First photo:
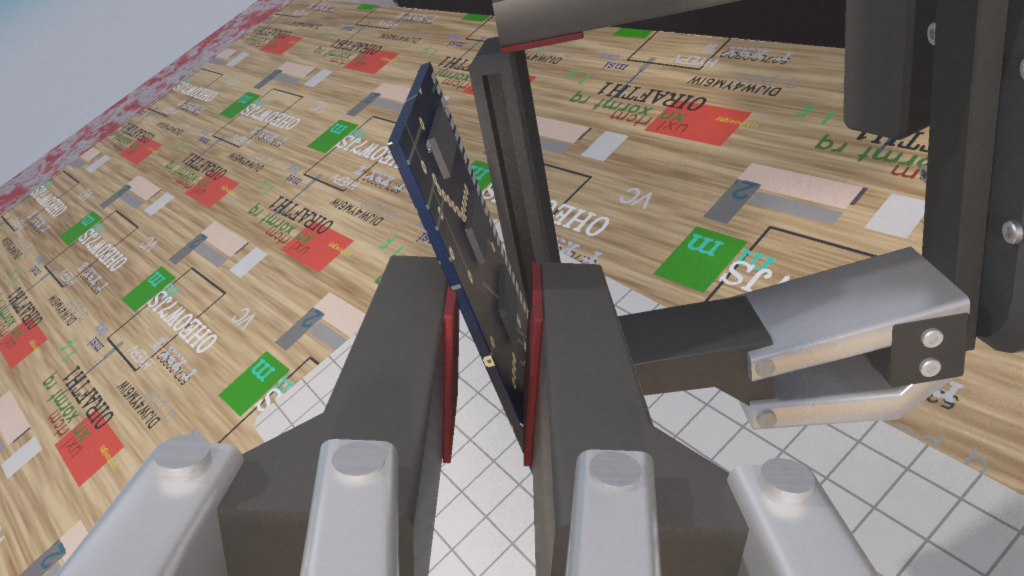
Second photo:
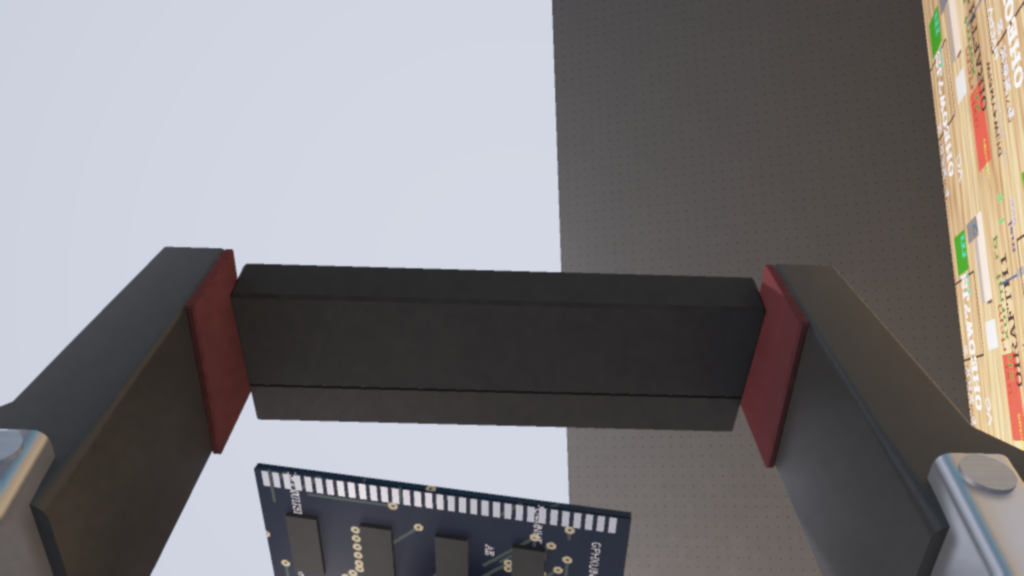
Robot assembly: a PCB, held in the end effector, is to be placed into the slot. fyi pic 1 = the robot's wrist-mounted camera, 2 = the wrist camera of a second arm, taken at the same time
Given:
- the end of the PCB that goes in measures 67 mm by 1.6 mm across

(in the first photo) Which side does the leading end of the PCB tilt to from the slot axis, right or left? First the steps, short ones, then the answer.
Leading end at (497, 243)
30 mm back along its center line: (493, 331)
If it were straight, that would be at (472, 332)
The difference has a component of 20.3 px right
At about 6.9 px/mm, that's 20.3 / 6.9 = 2.9 mm
Its rear end leans asin(2.9 / 30) = 6° that way, so its leading end points left
Final answer: left

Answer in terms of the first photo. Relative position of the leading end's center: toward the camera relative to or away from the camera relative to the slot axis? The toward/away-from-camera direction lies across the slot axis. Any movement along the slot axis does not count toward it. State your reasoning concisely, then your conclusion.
The first photo: leading end at (497, 243), slot at (522, 240)
The second photo: leading end at (437, 489), slot at (496, 407)
Let g be the gap along the axis, d the offset away from the first photo's camera, and s the offset to the right in the first photo
s ≈ -4.6 mm
In the first photo it looks 1.5 mm out along the axis: 0.44 g + 0.9 d + 0.03 s = 1.5
In the second photo it looks 14.4 mm out along the axis: 0.7 g - 0.28 d + 0.65 s = 14.4
Solving: g = 21.4 mm, d = -8.6 mm
Final answer: toward

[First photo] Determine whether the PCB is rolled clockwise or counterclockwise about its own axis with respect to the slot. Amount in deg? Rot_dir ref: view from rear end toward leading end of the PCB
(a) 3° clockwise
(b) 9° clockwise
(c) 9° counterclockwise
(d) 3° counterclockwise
c

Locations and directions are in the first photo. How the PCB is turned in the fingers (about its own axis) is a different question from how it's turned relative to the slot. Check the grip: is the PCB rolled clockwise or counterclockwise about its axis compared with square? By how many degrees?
counterclockwise, 22°

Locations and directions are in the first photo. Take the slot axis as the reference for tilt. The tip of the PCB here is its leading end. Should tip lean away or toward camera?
toward
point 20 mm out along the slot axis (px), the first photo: (512, 287)
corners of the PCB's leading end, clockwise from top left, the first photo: (424, 72), (433, 68), (556, 383), (549, 385)
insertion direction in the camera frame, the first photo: [0.10, -0.48, 0.87]
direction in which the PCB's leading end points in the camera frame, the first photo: [0.00, -0.48, 0.88]
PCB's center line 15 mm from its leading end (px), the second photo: (440, 548)
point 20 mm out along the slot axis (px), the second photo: (494, 489)
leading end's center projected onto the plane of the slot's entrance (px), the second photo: (434, 401)
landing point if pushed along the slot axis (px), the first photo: (510, 197)
